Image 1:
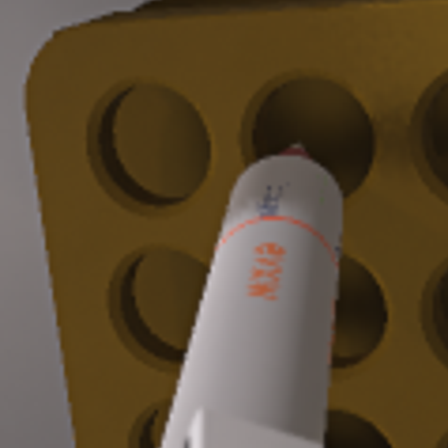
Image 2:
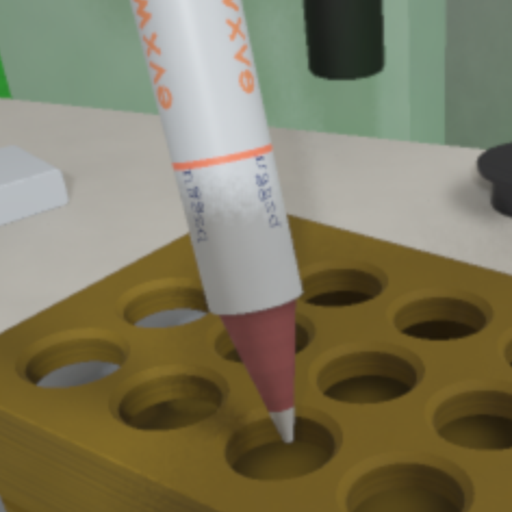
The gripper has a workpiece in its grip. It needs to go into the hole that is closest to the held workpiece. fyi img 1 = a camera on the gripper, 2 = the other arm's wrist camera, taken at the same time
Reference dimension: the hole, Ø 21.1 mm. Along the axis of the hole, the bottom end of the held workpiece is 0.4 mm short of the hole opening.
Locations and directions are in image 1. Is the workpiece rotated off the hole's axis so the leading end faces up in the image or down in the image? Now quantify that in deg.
5 degrees up

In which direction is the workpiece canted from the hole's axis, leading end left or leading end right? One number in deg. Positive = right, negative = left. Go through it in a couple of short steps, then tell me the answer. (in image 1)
Leading end at (297, 148)
50 mm back along its center line: (274, 273)
If it were straight, that would be at (175, 231)
The difference has a component of 94.4 px right
At about 7.05 px/mm, that's 94.4 / 7.05 = 13.4 mm
Its rear end leans asin(13.4 / 50) = 16° that way, so its leading end points left
Answer: -16

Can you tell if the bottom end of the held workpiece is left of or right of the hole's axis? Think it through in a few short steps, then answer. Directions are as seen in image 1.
Leading end at (297, 148), hole at (309, 144)
Gap along the axis ≈ 0.4 mm
Pushed straight in, it lands at (298, 147)
Its miss has a component of 11.1 px left
Scale that way ≈ 5.85 px/mm
Offset = 11.1 / 5.85 = 1.9 mm
Answer: Left
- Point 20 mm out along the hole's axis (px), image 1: (267, 173)
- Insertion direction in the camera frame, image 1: [0.38, -0.34, 0.86]
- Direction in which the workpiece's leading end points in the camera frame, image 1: [0.11, -0.45, 0.89]
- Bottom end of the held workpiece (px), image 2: (288, 440)
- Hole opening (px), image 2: (278, 440)
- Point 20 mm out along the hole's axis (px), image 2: (267, 348)
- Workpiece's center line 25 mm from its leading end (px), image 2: (258, 311)
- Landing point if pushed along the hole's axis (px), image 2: (288, 442)
